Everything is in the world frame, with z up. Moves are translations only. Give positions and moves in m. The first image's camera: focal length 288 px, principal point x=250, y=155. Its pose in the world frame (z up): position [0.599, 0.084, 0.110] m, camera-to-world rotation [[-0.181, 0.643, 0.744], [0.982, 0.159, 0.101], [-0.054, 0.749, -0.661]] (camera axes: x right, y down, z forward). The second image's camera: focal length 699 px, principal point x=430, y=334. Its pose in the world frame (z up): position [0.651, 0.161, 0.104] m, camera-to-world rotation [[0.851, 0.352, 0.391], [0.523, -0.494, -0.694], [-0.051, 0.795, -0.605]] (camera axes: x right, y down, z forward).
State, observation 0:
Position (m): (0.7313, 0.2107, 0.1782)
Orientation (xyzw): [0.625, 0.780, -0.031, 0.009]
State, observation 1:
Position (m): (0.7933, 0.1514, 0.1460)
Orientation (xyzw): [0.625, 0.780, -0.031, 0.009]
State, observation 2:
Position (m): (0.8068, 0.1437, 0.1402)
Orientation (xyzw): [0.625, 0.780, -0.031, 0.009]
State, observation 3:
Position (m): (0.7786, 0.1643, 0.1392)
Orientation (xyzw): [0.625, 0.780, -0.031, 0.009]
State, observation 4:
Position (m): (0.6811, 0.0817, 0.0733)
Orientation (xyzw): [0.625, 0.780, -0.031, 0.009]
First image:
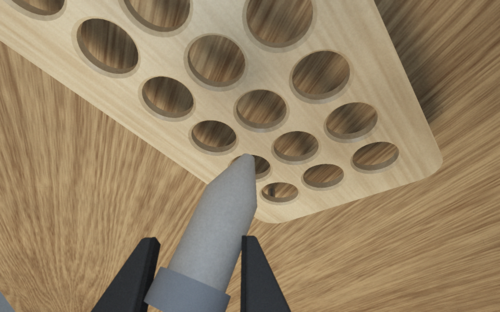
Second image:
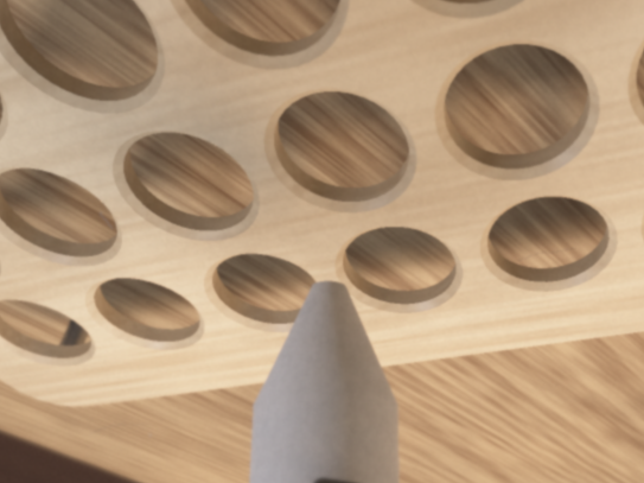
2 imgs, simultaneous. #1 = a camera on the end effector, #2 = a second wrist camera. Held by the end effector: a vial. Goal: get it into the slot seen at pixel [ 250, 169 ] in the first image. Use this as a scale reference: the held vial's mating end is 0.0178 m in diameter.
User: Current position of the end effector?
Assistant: (0.6811, 0.0817, 0.0733)
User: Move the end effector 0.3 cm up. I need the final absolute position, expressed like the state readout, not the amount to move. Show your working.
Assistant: Now at (0.6811, 0.0817, 0.0733)
Move by (0.0000, 0.0000, 0.0030)
x: 0.6811 + 0.0000 = 0.6811
y: 0.0817 + 0.0000 = 0.0817
z: 0.0733 + 0.0030 = 0.0763
=> (0.6811, 0.0817, 0.0763)
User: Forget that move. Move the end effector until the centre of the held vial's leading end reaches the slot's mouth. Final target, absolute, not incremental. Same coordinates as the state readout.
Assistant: (0.7146, 0.0873, 0.0519)
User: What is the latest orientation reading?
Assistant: [0.625, 0.780, -0.031, 0.009]
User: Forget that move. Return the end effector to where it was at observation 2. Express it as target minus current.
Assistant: (0.1257, 0.0620, 0.0669)
